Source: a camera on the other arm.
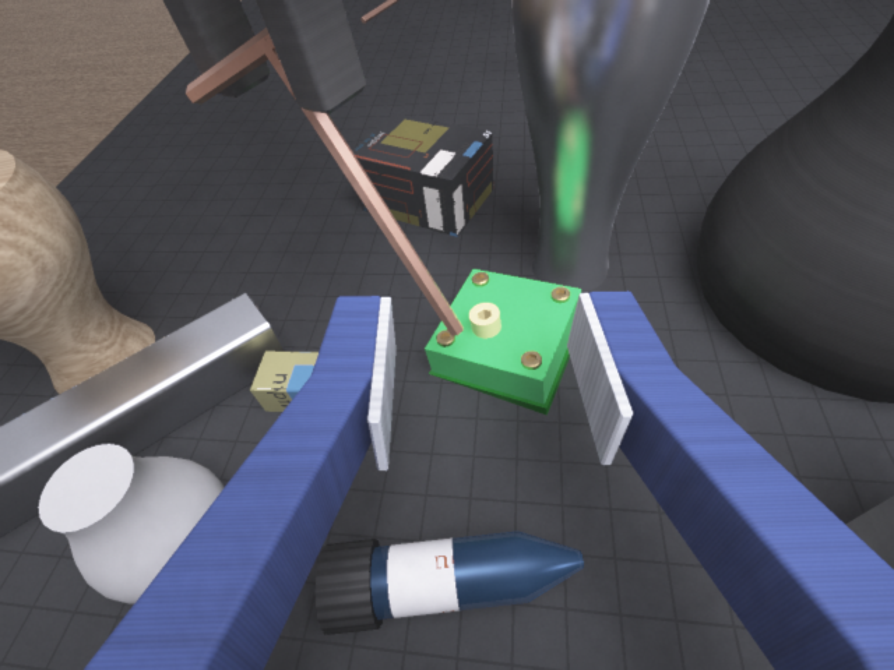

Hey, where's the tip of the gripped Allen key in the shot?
(457, 331)
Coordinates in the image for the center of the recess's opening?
(484, 313)
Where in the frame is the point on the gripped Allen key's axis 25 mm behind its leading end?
(415, 266)
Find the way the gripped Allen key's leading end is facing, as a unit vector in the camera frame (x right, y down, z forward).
[0.46, 0.69, 0.55]
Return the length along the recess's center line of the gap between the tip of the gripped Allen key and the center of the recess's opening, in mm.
8 mm
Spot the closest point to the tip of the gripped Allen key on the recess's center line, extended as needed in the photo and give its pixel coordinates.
(481, 296)
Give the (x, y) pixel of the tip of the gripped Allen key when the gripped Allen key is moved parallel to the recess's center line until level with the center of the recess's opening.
(461, 347)
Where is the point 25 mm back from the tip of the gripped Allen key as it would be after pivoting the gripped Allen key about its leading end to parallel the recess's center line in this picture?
(441, 268)
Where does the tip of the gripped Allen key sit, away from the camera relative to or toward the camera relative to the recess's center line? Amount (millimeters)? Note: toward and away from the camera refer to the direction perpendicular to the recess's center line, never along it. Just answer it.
toward, 12 mm
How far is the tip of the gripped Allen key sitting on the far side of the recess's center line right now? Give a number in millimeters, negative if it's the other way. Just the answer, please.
-12
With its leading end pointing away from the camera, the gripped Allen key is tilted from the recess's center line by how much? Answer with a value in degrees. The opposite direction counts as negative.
-11.7
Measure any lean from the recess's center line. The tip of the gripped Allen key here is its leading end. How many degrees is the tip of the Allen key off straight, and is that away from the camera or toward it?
11.7°, toward the camera
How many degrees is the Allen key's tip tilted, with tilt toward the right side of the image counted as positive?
16.1°
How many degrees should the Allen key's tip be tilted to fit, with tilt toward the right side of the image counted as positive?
-16.1°
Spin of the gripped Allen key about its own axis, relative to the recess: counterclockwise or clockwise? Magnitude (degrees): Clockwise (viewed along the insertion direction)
Can't tell exactly from this view: somewhere between 21.0 degrees clockwise and 11.0 degrees counterclockwise. I'd look again from closer, or from another side.
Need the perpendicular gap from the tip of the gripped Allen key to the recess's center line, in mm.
15 mm
